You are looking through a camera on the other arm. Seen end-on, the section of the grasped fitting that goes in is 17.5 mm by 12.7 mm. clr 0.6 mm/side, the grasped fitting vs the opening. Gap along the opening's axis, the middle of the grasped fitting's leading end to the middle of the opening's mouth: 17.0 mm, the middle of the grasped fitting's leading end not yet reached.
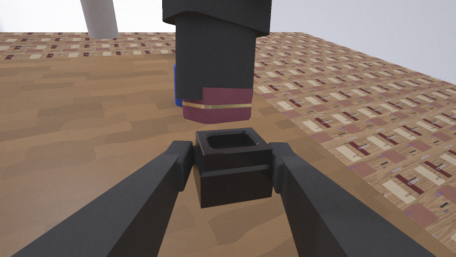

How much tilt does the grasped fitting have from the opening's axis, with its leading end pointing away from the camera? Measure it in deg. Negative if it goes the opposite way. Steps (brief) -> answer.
If it were straight, the grasped fitting would be seen about 70° from end-on
It's seen about 81° from end-on
Its back end leans 81 - 70 = 11° farther from the camera, so its leading end points closer to the camera
Final answer: -11
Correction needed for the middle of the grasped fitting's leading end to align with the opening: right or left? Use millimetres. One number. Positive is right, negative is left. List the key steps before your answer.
Leading end at (217, 118), opening at (231, 138)
Gap along the axis ≈ 17.0 mm
Pushed straight in, it lands at (216, 168)
Its miss has a component of 13.5 px left
Scale that way ≈ 2.69 px/mm
Offset = 13.5 / 2.69 = 5.0 mm
Final answer: 5.0
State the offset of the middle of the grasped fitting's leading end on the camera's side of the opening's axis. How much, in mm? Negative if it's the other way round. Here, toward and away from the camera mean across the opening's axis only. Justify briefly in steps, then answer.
Leading end at (217, 118), opening at (231, 138)
Gap along the axis ≈ 17.0 mm
Pushed straight in, it lands at (216, 168)
Its miss has a component of 29.6 px closer to the camera
Scale that way ≈ 1.29 px/mm
Offset = 29.6 / 1.29 = 22.9 mm
Final answer: 22.9
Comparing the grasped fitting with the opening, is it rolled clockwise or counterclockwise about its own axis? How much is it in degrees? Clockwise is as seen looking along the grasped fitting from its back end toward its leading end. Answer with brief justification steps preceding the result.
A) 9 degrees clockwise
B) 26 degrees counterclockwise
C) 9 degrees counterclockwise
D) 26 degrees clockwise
Across its leading end, its midline runs from (193, 121) to (237, 117)
Matched to the opening, that would run from (188, 119) to (244, 118)
So it's rolled about 26° counterclockwise
Final answer: B
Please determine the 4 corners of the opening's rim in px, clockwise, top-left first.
(206, 134), (246, 130), (258, 144), (212, 148)
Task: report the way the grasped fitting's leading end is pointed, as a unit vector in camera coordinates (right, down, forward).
[-0.04, 0.98, 0.19]
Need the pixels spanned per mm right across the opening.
2.4
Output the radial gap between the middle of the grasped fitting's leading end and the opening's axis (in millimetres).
23.4 mm
